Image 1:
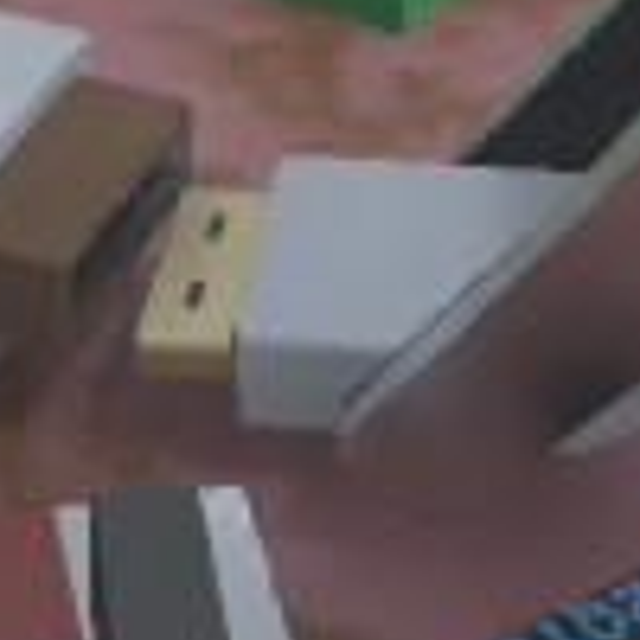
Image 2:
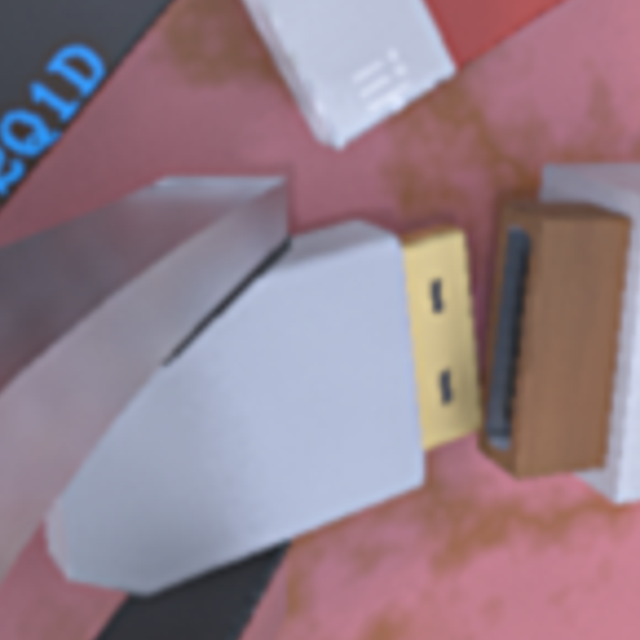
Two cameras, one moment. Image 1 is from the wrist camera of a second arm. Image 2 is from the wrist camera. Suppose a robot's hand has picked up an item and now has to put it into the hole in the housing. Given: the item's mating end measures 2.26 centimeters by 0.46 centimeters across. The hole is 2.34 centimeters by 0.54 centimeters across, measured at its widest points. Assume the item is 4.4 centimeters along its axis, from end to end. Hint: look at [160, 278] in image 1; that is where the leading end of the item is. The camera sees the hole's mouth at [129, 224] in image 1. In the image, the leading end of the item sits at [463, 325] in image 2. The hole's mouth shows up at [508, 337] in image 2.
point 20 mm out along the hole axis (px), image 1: [345, 279]
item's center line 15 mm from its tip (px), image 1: [330, 290]
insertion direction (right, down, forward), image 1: [-0.91, -0.24, 0.35]
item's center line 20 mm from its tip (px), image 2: [291, 382]
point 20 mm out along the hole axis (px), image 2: [334, 349]
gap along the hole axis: 2.9 mm
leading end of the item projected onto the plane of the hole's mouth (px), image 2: [487, 324]
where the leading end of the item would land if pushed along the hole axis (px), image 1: [130, 270]

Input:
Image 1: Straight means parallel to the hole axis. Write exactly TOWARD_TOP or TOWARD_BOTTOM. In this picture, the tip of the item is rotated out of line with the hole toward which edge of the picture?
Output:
TOWARD_BOTTOM

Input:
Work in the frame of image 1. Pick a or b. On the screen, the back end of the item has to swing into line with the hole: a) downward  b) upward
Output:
a

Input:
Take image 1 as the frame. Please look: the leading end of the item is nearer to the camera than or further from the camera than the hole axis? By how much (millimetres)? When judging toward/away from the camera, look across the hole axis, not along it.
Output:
3.0 mm further

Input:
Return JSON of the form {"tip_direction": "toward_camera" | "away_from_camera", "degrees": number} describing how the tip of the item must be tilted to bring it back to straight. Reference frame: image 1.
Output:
{"tip_direction": "away_from_camera", "degrees": 8}

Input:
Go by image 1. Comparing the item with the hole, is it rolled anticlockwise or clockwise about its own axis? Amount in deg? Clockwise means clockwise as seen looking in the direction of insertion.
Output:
1° anticlockwise
